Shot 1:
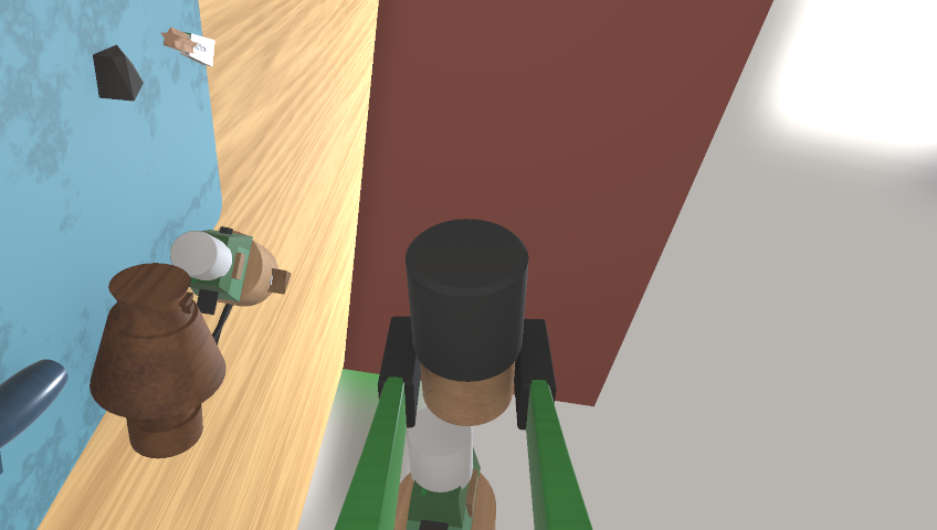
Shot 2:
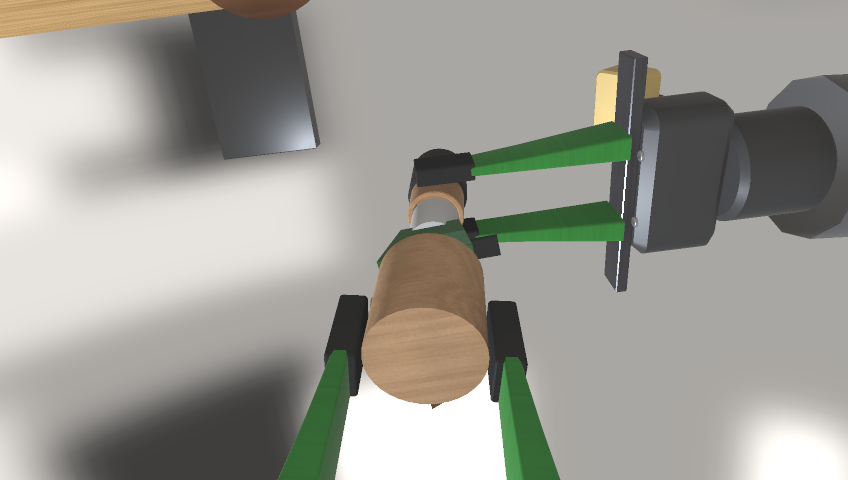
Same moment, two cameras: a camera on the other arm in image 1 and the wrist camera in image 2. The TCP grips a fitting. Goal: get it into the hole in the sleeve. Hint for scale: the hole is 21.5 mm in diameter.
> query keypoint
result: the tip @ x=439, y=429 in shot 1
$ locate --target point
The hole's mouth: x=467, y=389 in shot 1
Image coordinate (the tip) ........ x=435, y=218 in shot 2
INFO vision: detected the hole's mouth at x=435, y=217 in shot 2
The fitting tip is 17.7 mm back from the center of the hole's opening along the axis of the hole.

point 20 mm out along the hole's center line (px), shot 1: x=467, y=430
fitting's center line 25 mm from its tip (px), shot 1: x=442, y=474
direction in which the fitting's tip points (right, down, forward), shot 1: [0.00, -0.78, -0.63]
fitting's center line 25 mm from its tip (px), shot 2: x=433, y=248
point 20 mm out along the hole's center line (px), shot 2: x=433, y=238
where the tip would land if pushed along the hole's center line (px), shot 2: x=437, y=200
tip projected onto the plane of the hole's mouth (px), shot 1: x=437, y=392
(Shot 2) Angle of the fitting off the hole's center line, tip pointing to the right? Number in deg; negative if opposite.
0
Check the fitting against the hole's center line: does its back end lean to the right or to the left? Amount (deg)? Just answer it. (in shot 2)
0°
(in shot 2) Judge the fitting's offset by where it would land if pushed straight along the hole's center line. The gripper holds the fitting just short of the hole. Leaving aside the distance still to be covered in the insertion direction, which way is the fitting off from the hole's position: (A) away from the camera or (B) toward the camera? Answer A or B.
B
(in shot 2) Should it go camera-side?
No.
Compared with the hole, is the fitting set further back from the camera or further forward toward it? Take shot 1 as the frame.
Further forward
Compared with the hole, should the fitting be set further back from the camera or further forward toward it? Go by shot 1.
Further back
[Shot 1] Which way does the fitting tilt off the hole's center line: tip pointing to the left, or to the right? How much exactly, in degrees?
0°
